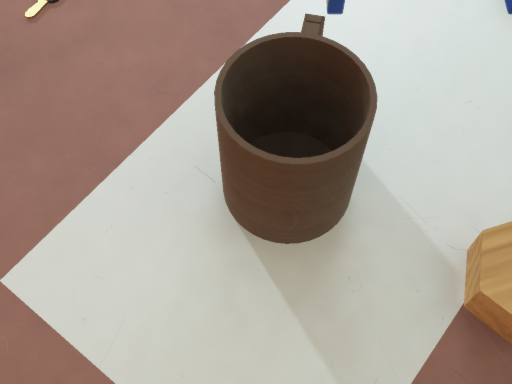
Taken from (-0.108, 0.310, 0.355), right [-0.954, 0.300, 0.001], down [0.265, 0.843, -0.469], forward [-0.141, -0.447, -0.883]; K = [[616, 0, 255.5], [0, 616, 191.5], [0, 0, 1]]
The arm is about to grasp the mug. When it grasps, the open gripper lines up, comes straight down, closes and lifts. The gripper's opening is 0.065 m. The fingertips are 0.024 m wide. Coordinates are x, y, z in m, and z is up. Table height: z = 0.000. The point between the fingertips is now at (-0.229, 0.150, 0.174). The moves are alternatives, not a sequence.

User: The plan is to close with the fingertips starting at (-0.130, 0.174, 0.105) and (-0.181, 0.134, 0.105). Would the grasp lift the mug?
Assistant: No

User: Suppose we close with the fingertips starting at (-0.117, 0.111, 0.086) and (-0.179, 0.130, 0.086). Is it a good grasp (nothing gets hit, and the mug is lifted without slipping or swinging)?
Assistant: Yes.

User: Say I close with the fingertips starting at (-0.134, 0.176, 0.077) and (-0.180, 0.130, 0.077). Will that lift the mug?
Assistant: Yes

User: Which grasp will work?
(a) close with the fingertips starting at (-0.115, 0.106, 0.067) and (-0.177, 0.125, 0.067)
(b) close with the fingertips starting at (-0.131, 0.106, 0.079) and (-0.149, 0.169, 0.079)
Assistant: (a)

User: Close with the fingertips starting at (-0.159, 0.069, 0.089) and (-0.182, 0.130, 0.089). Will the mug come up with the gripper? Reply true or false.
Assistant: true

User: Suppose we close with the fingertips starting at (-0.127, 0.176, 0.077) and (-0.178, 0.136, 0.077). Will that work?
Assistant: Yes

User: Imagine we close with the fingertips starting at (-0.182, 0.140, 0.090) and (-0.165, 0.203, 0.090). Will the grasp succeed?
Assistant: Yes.
